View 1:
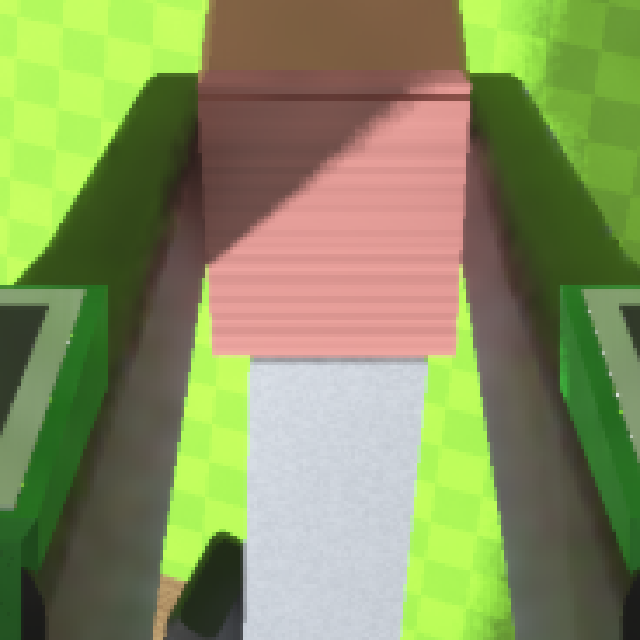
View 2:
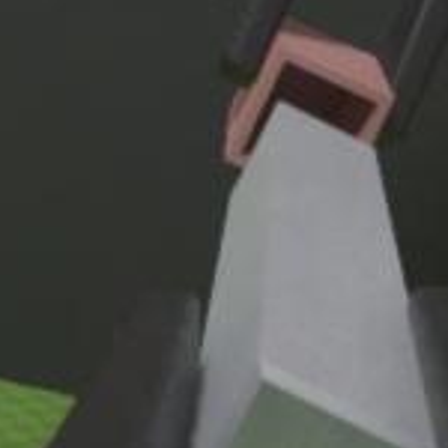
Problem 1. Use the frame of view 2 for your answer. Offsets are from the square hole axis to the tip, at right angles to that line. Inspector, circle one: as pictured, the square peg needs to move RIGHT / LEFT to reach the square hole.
Right

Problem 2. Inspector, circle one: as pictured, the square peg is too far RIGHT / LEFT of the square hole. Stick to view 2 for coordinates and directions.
Left

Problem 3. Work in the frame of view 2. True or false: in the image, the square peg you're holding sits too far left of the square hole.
True

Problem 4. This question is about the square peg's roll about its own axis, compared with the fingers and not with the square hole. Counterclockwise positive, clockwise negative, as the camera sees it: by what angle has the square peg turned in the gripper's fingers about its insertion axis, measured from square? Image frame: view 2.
-27°

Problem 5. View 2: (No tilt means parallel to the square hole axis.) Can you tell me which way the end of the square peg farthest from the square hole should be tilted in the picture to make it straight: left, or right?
Right

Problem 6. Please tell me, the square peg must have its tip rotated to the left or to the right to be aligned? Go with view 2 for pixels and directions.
To the left.

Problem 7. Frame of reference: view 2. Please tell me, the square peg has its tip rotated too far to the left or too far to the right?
Too far to the right.

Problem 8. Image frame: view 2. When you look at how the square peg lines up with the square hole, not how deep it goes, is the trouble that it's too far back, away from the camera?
Yes

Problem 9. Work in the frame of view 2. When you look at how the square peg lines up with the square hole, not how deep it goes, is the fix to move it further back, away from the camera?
No
